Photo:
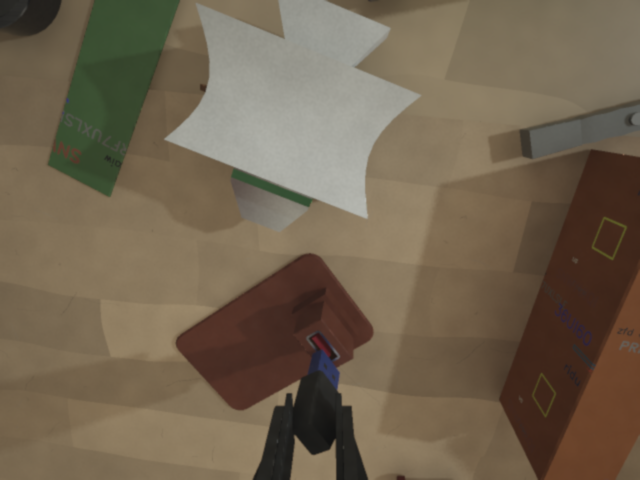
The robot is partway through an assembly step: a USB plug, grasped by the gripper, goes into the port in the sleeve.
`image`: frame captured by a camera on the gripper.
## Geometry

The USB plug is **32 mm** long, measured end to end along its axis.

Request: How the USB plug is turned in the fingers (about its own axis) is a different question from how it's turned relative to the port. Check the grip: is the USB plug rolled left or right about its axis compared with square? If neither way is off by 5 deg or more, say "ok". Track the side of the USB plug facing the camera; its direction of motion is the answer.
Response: Left
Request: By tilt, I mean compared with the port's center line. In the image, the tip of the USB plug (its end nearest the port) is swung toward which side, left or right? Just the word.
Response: right
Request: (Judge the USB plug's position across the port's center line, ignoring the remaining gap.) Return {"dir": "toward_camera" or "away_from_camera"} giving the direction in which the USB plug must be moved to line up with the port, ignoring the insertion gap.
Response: {"dir": "toward_camera"}
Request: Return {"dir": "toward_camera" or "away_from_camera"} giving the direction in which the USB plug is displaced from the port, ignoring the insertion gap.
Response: {"dir": "away_from_camera"}
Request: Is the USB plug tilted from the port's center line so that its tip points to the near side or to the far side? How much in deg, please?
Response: 3.5 deg to the near side
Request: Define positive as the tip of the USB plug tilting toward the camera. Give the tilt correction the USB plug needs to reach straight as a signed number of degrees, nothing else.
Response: -3.5
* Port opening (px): (323, 347)
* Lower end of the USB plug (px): (326, 363)
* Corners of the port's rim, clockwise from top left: (307, 338), (318, 331), (338, 356), (327, 362)
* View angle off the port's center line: 35.6 deg
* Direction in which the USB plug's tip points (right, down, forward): [0.12, -0.36, 0.93]
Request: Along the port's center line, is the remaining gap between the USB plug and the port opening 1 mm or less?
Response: Yes
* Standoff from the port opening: 0.3 mm
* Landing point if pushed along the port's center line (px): (326, 362)
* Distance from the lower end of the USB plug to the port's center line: 6.4 mm
